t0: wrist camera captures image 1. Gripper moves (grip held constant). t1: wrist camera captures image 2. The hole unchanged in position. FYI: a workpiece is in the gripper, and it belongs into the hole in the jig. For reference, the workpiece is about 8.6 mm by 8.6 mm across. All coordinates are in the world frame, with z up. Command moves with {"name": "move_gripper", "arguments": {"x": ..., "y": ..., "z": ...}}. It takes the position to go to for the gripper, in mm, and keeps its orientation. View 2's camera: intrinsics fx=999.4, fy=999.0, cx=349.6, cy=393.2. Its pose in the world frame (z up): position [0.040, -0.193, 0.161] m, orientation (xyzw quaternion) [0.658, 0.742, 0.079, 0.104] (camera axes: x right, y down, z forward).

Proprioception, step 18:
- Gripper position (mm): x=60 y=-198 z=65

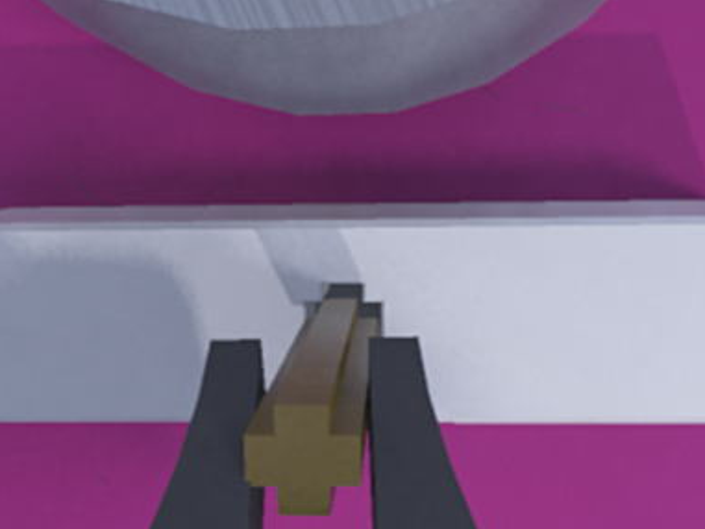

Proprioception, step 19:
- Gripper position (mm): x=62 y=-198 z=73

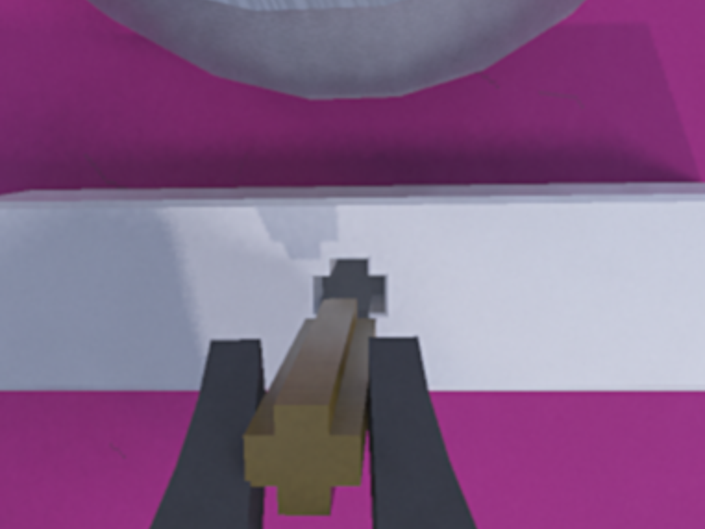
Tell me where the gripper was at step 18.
x=60 y=-198 z=65
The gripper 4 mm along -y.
{"name": "move_gripper", "arguments": {"x": 62, "y": -202, "z": 73}}
